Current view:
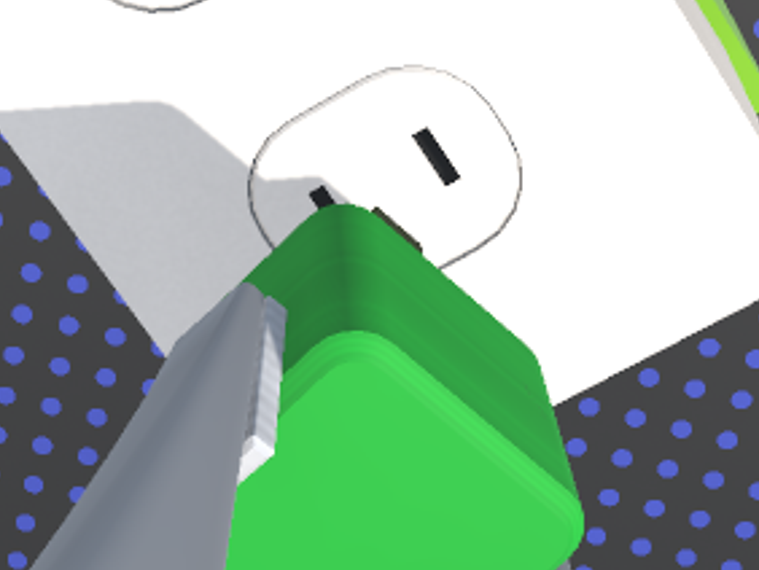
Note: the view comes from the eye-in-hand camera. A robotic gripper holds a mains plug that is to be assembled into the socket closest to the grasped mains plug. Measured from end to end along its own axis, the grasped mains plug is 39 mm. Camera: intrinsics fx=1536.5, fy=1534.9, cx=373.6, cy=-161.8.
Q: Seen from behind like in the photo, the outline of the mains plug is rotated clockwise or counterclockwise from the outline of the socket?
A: counterclockwise
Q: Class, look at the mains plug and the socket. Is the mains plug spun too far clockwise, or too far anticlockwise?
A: anticlockwise
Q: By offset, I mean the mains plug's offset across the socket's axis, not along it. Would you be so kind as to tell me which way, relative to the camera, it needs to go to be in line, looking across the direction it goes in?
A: Toward the camera
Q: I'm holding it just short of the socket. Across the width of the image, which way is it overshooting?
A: To the left.
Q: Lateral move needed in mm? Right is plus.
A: 2.8 mm
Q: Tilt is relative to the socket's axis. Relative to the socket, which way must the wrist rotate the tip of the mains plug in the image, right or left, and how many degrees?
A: Right, 6 degrees
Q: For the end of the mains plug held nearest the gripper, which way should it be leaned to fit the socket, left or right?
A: left
